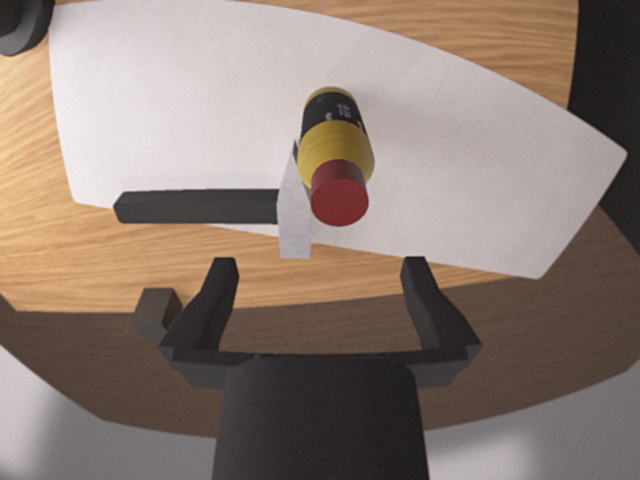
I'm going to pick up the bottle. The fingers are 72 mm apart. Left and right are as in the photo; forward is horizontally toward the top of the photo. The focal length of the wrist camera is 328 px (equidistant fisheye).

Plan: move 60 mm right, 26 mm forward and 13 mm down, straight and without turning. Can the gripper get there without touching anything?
Yes
